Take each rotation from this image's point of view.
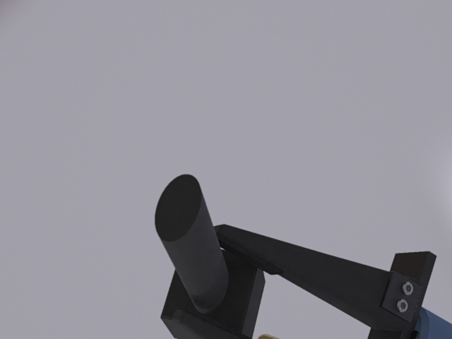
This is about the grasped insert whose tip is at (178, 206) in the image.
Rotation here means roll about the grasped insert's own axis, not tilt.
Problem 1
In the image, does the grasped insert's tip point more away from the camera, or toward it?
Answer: toward
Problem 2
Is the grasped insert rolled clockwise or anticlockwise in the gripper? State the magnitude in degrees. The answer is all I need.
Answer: 9° anticlockwise
